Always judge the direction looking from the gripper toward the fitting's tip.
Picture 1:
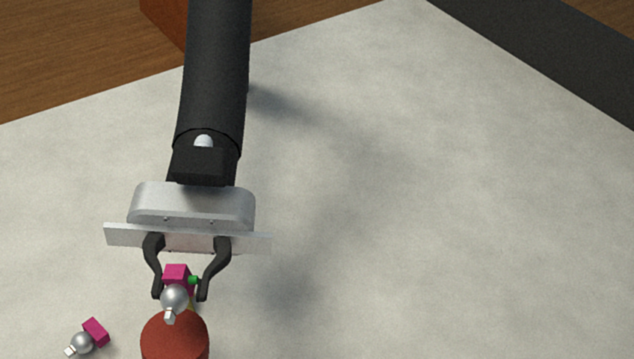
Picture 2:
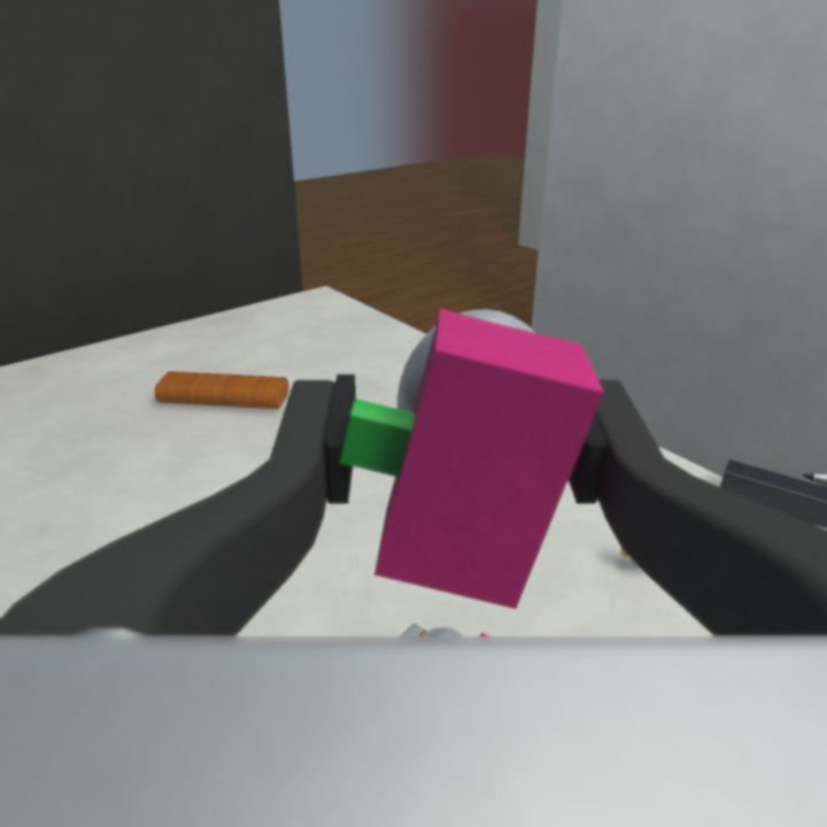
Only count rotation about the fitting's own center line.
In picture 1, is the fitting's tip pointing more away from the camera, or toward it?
Toward
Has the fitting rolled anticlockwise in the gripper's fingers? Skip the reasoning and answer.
No
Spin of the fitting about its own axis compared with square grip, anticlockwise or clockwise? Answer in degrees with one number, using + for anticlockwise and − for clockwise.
-13
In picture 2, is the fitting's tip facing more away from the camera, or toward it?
Away
